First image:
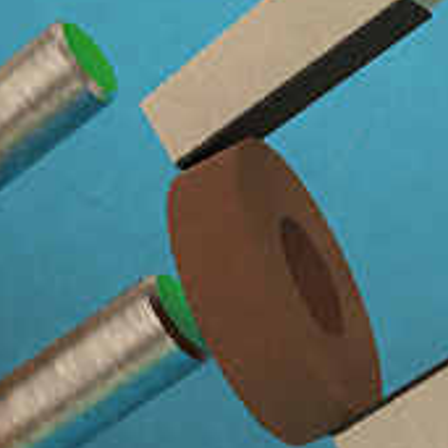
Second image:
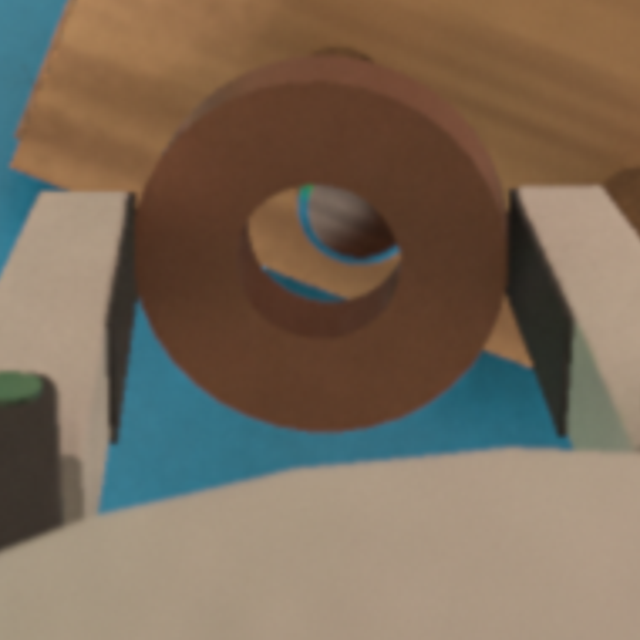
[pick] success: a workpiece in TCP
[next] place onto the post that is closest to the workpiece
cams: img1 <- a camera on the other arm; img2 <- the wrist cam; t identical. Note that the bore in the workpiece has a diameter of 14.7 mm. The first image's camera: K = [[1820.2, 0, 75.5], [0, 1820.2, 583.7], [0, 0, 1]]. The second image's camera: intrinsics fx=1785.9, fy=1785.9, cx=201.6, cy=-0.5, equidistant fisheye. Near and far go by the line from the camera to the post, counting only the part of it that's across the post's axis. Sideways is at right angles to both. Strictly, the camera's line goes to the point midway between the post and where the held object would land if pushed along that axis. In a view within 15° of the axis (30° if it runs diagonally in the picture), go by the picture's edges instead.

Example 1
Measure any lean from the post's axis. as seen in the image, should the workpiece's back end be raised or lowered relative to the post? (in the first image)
it should be raised.
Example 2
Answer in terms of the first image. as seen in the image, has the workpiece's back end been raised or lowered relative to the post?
it's been lowered.
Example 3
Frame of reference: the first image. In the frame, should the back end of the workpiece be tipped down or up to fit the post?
up
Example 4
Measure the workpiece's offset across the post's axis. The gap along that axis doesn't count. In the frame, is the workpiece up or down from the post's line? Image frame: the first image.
It's down from the line in the frame.
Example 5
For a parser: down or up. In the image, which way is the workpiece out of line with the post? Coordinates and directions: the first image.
down
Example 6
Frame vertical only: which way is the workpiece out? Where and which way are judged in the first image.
Toward the bottom
